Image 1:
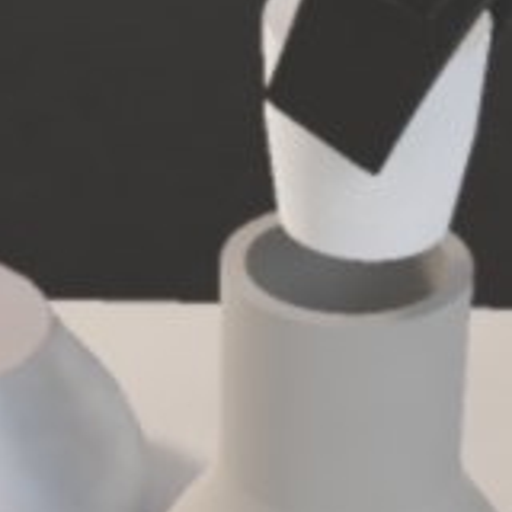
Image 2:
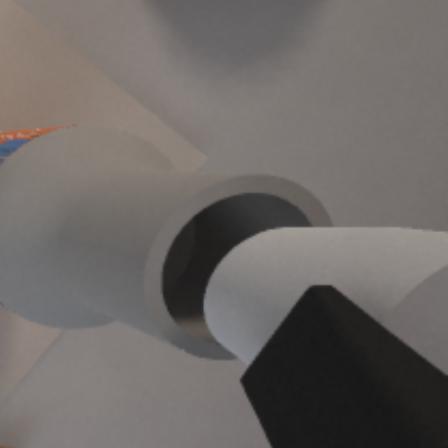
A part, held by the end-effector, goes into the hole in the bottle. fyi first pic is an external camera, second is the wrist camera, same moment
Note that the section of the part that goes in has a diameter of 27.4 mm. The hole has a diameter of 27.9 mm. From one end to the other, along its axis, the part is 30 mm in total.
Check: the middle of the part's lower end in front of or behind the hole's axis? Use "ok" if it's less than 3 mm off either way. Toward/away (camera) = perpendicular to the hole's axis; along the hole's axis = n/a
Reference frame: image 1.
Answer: ok
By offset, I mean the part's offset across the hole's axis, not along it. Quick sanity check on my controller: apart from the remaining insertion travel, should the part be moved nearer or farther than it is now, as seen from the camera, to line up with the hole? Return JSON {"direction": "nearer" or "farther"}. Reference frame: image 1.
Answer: {"direction": "farther"}
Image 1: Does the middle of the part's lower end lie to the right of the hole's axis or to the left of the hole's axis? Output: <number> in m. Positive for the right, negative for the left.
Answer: +0.0020
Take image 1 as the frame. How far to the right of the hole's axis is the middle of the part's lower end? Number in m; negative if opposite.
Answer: +0.0020
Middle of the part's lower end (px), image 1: (363, 216)
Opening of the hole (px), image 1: (346, 262)
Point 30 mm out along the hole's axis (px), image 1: (354, 61)
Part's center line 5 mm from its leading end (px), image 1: (366, 184)
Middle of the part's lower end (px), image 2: (273, 294)
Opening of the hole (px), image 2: (239, 270)
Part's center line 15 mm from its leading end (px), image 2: (364, 323)
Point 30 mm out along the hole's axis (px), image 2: (432, 318)
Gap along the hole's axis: 0.0079 m
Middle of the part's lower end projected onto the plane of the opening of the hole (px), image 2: (235, 283)
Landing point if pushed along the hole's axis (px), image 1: (361, 267)
